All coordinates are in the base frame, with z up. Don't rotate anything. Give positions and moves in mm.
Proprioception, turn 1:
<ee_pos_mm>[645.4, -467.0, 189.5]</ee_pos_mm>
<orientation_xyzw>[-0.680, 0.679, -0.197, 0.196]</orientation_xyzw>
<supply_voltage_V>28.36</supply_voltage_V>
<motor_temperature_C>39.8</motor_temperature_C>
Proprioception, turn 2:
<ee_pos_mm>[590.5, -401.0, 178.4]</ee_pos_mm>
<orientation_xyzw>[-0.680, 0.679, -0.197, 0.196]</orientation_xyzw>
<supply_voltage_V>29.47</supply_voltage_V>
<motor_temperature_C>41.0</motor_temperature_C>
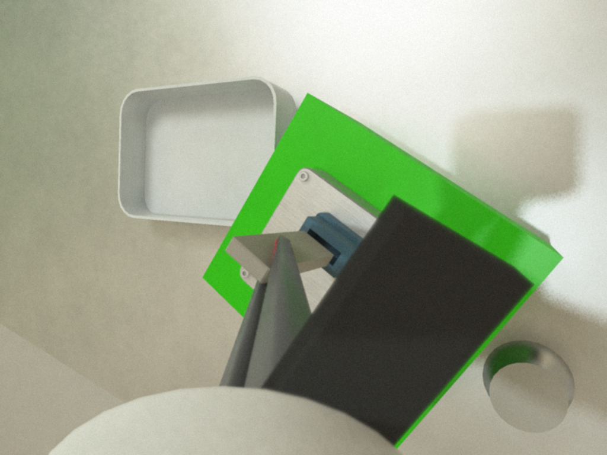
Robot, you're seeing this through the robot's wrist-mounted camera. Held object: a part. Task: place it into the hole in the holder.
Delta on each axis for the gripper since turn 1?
[-54.9, 66.0, -11.1]
